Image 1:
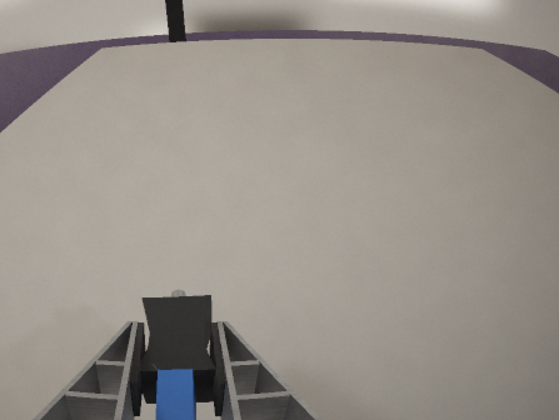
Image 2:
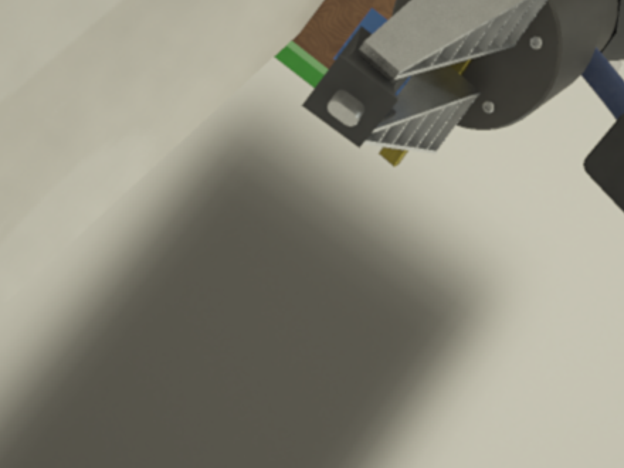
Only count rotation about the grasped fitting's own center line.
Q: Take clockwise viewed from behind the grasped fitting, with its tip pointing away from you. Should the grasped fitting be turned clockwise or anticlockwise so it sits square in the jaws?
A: Clockwise
